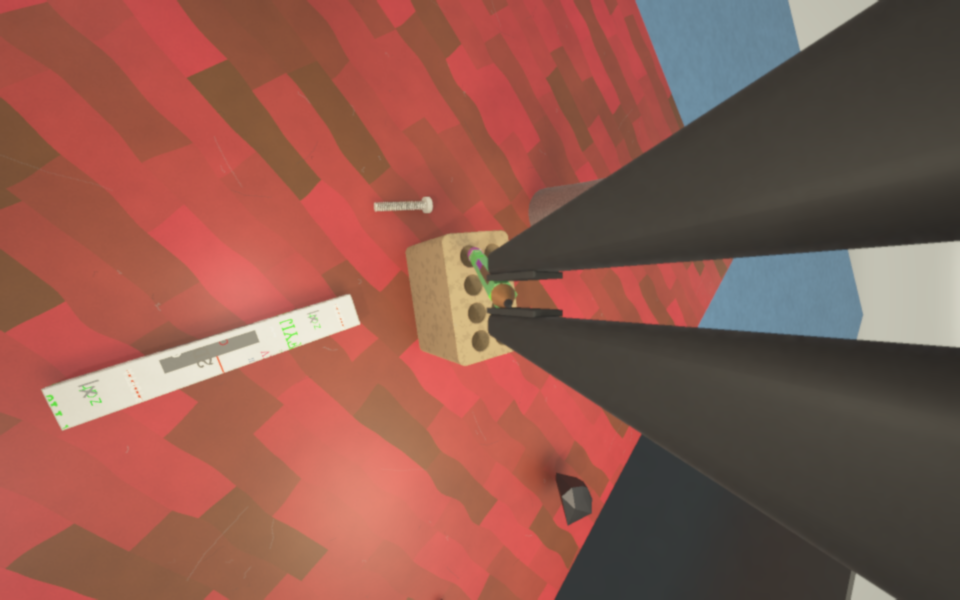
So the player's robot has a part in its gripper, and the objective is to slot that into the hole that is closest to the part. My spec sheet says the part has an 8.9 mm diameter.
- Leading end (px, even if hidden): (474, 254)
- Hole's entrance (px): (470, 256)
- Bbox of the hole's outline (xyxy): [460, 245, 479, 267]
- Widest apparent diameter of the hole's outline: 22 px
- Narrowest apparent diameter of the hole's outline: 18 px
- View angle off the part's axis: 8°
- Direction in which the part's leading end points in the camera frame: [-0.09, -0.23, 0.97]
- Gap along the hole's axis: 3.1 mm
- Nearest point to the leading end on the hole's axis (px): (472, 255)
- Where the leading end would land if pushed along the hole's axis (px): (472, 254)
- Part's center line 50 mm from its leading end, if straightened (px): (529, 243)

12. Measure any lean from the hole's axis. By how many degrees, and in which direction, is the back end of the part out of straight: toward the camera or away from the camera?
29°, toward the camera

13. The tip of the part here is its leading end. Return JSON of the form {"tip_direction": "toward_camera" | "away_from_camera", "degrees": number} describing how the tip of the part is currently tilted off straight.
{"tip_direction": "away_from_camera", "degrees": 29}

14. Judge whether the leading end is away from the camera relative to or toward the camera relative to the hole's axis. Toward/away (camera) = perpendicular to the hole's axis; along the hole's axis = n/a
Away

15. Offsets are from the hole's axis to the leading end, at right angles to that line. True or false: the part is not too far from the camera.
False
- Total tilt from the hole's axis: 30°
